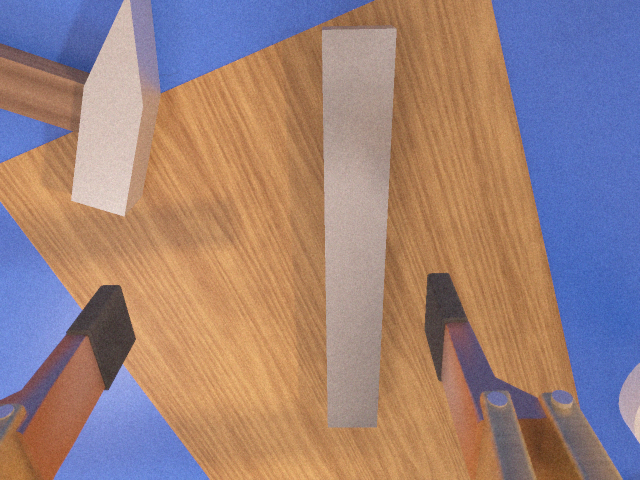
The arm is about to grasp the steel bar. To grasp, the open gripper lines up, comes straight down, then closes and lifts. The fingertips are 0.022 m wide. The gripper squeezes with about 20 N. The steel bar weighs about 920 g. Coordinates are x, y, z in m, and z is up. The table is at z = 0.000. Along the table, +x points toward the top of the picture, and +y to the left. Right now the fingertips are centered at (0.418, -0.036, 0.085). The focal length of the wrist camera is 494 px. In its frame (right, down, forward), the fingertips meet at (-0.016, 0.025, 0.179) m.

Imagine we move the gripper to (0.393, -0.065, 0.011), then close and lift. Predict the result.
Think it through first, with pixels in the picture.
Open fingertips: (243, 268) and (452, 260)
Their height above the table: 0.011 m
Way in: clear.
The fingers overlap it by 0.007 m from their tips.
Width at the pads: 0.029 m
Once gripped, the pads press on it head-on.
Weight: about 920 g
Center of mass: (354, 260), 0.001 m horizontally from the middle of where it's gripped
The pads can hold that.
Answer: It's held firmly, and lifts cleanly.
